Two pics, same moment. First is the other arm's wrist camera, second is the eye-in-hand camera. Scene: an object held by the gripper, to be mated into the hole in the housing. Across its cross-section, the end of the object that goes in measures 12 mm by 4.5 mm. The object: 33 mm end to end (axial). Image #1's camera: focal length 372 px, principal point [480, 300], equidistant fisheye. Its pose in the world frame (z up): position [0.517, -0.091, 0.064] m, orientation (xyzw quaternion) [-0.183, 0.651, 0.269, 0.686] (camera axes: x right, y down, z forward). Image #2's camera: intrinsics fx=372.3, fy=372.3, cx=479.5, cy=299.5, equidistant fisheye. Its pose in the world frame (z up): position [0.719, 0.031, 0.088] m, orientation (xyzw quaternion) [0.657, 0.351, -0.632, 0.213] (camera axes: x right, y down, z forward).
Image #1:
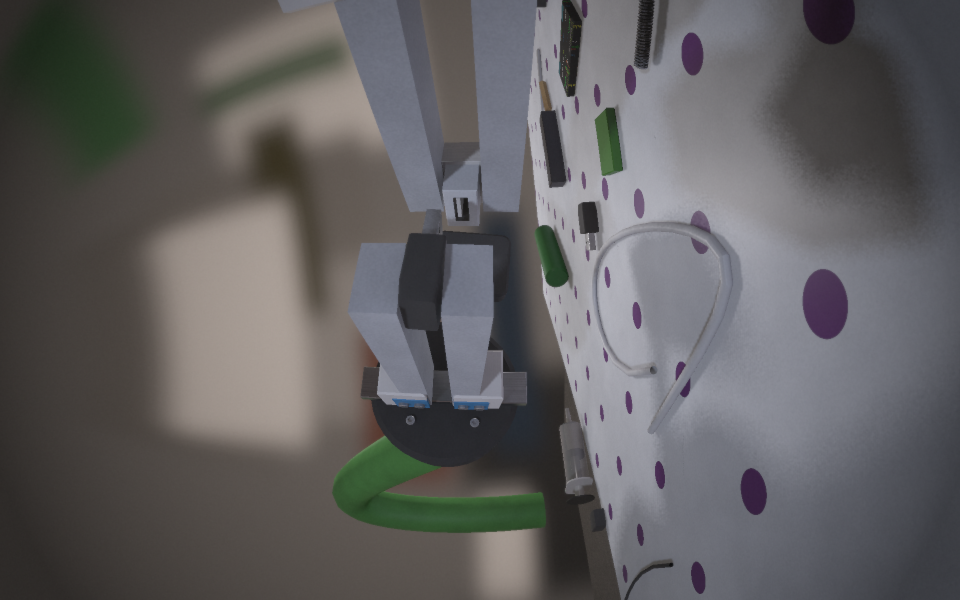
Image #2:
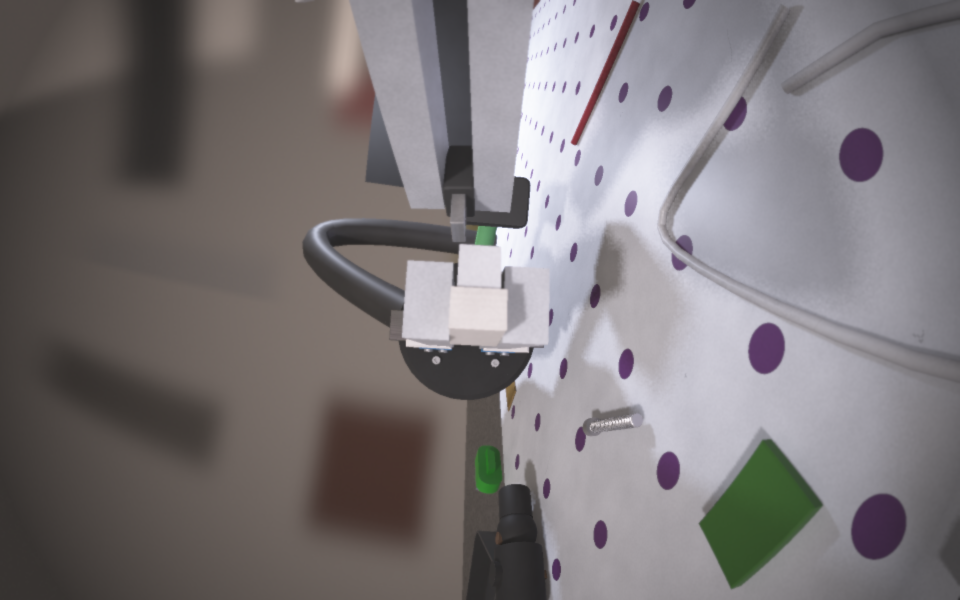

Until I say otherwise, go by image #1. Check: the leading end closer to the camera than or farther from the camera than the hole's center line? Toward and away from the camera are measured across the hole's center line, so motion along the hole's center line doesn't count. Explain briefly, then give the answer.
Image #1: leading end at [435, 222], hole at [461, 209]
Image #2: leading end at [458, 232], hole at [478, 258]
Let g be the gap along the axis, d the offset away from image #1's camera, and s the offset to the right in image #1
s ≈ -8.1 mm
In image #1 it looks 4.6 mm out along the axis: 0.75 g + 0.66 d + 0.03 s = 4.6
In image #2 it looks 8.2 mm out along the axis: 0.91 g + 0.4 d + 0.05 s = 8.2
Solving: g = 12.4 mm, d = -6.8 mm
So: closer

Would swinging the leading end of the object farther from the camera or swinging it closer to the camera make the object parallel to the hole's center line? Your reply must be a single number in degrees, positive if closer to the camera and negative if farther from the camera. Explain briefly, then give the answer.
Leading end at [435, 222]
30 mm back along its center line: [420, 305]
If it were straight, that would be at [423, 309]
The difference has a component of 3.5 px closer to the camera
At about 1.63 px/mm, that's 3.5 / 1.63 = 2.1 mm
Its rear end leans asin(2.1 / 30) = 4° that way, so its leading end points farther from the camera
So: +4

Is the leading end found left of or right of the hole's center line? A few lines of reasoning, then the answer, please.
Leading end at [435, 222], hole at [461, 209]
Gap along the axis ≈ 12.7 mm
Pushed straight in, it lands at [439, 192]
Its miss has a component of 24.1 px left
Scale that way ≈ 2.97 px/mm
Offset = 24.1 / 2.97 = 8.1 mm
So: left

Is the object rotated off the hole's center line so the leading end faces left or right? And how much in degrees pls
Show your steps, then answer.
Leading end at [435, 222]
30 mm back along its center line: [420, 305]
If it were straight, that would be at [423, 309]
The difference has a component of 3.2 px left
At about 3.76 px/mm, that's 3.2 / 3.76 = 0.9 mm
Its rear end leans asin(0.9 / 30) = 2° that way, so its leading end points right
So: 2° right

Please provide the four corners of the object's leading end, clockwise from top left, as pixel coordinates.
[426, 208], [441, 208], [442, 235], [429, 234]

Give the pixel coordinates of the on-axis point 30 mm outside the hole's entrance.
[454, 285]

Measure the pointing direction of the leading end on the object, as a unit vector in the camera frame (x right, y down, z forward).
[0.06, -0.85, 0.52]

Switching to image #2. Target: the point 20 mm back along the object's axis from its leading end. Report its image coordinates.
[460, 186]

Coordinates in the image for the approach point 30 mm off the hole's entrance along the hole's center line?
[482, 176]

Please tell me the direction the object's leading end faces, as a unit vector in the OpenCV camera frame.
[-0.02, 0.93, -0.37]

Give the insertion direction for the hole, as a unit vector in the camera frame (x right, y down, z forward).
[-0.04, 0.95, -0.30]

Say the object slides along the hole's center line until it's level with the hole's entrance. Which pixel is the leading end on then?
[455, 268]
